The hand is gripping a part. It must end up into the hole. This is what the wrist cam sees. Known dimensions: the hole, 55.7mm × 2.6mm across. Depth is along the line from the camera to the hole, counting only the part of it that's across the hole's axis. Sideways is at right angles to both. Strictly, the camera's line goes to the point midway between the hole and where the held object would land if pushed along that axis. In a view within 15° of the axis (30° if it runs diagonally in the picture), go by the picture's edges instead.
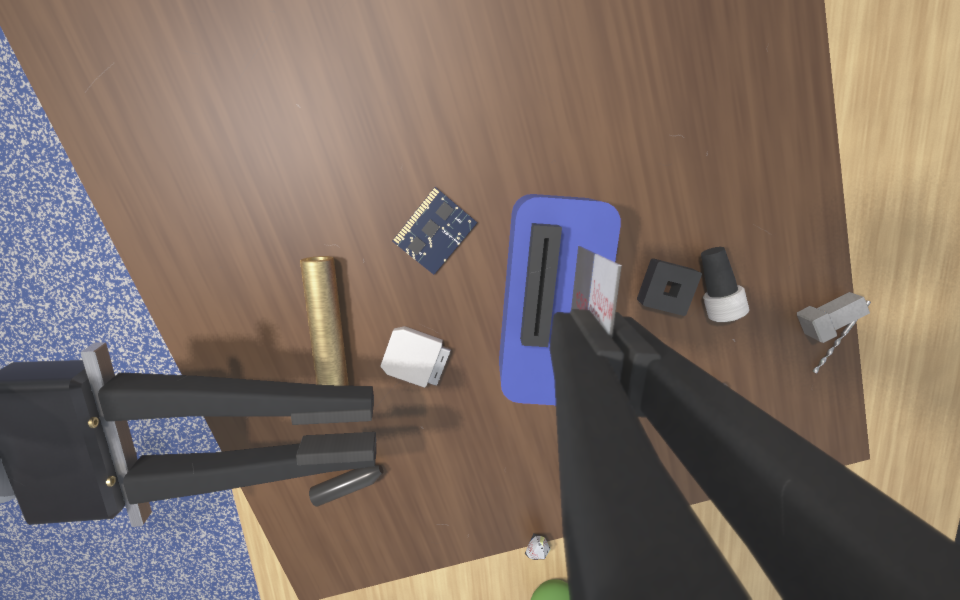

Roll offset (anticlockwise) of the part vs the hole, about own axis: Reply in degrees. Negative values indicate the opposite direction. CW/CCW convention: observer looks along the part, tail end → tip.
0
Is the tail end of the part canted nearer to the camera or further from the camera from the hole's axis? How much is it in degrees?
6° nearer
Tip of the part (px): (572, 304)
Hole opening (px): (541, 288)
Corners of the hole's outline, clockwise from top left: (544, 237), (549, 238), (538, 336), (533, 335)
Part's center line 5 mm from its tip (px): (573, 307)
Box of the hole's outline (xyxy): [533, 237, 549, 336]
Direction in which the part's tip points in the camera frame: [0.07, -0.19, 0.98]
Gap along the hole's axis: 46 mm
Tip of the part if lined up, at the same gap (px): (553, 312)
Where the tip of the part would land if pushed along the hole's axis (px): (557, 282)
